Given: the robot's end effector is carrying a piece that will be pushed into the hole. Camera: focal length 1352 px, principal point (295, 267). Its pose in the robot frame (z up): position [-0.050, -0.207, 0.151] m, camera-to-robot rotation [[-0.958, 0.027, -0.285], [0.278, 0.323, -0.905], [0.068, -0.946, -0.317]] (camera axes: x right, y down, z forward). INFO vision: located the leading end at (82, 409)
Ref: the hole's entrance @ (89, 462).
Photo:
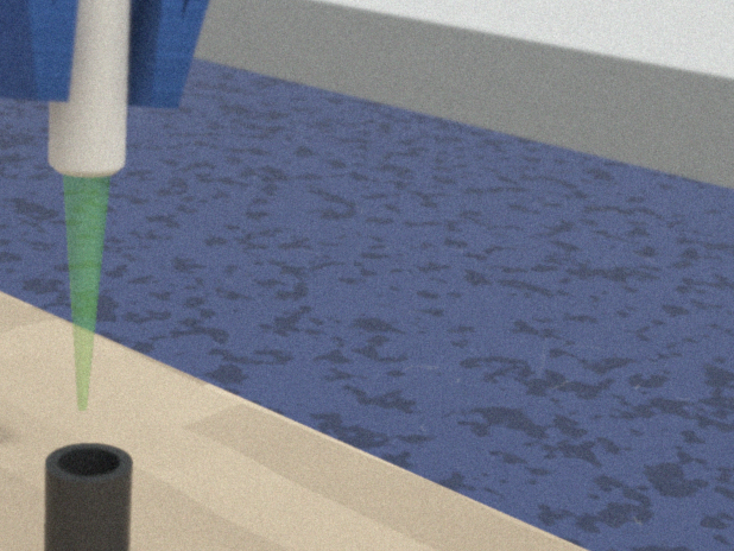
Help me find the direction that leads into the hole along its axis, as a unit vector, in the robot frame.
[0.00, 0.00, -1.00]

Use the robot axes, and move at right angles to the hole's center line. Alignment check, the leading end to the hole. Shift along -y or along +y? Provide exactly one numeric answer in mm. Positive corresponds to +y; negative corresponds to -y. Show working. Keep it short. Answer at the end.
Move right ≈ 1.2 mm, along [-0.99, 0.14, 0.00]
Move to the far side ≈ -0.2 mm, along [-0.14, -0.99, 0.00]
y: 1.2 × 0.14 + -0.2 × -0.99 = 0.4 mm
Answer: 0.4

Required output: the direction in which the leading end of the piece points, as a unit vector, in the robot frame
[0.00, 0.00, -1.00]

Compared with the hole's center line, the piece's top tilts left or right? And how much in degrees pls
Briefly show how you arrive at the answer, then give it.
Leading end at (82, 409)
50 mm back along its center line: (88, 78)
If it were straight, that would be at (88, 78)
The difference has a component of 0.2 px left
At about 7.33 px/mm, that's 0.2 / 7.33 = 0.0 mm
Its top leans asin(0.0 / 50) = 0° that way
Answer: 0 degrees
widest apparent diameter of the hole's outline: 63 px
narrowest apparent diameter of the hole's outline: 28 px
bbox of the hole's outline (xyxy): [57, 448, 120, 476]
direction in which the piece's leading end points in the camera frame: [-0.07, 0.95, 0.32]
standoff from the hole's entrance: 8.7 mm
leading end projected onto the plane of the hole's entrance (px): (81, 461)
